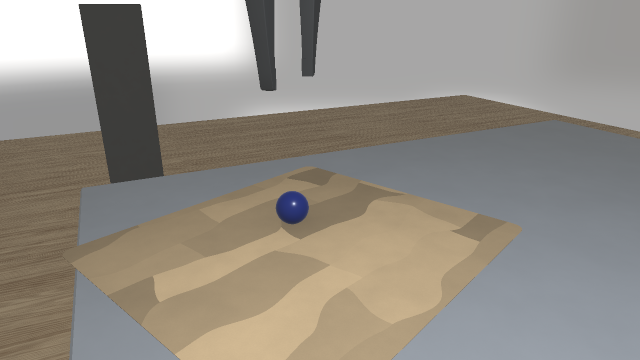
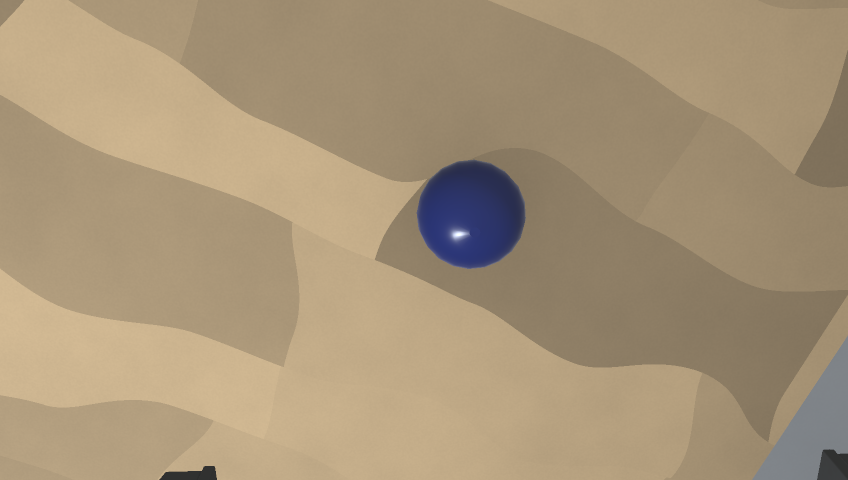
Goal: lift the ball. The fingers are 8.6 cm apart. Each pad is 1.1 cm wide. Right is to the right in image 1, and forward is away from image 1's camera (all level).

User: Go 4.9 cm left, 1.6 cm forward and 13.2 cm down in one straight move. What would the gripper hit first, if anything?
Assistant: Nothing
